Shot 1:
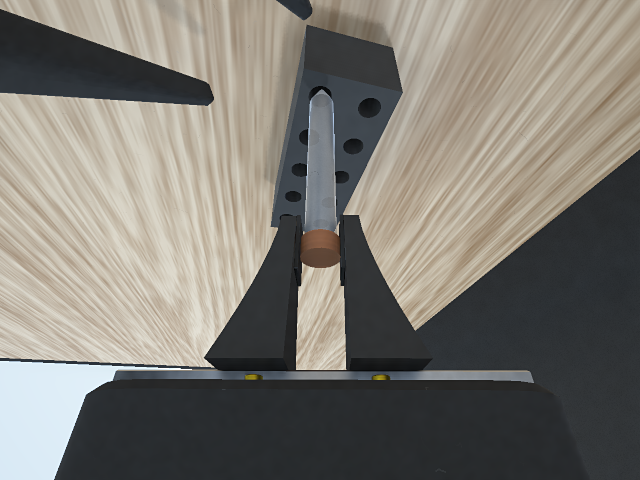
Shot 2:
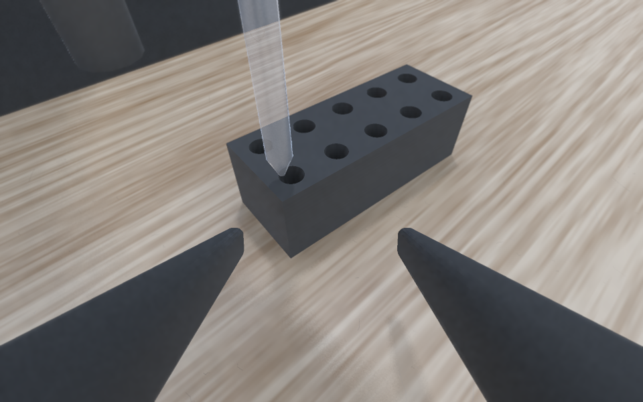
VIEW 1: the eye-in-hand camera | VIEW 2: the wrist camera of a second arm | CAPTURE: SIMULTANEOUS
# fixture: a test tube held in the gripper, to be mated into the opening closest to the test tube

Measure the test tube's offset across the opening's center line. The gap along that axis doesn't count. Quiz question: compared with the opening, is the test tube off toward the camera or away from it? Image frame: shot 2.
Toward it

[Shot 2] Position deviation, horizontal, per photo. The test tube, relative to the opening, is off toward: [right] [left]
Left
